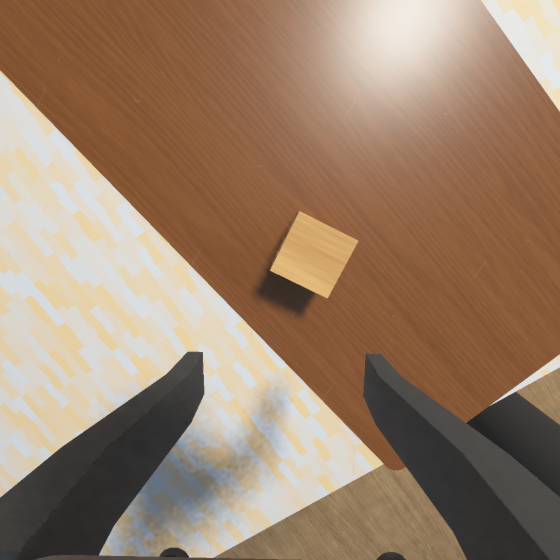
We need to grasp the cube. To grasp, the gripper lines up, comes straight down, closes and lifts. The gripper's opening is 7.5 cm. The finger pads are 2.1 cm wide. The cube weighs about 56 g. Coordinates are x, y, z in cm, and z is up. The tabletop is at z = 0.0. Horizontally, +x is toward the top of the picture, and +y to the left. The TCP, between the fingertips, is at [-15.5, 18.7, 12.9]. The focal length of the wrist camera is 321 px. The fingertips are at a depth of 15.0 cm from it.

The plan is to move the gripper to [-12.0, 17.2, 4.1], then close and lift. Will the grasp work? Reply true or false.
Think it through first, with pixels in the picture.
Open fingertips: [253, 268] and [359, 269]
Their height above the table: 4.1 cm
Way in: clear.
The fingers overlap it by 0.4 cm from their tips.
Width at the pads: 5.4 cm
Once gripped, the pads press on it about 10° from head-on.
Weight: about 56 g
Center of mass: [311, 252], 1.0 cm horizontally from the middle of where it's gripped
The pads can hold that.
Answer: true

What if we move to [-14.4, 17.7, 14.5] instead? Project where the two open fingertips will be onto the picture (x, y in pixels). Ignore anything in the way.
[217, 366] and [401, 369]

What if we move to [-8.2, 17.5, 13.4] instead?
[222, 214] and [408, 215]
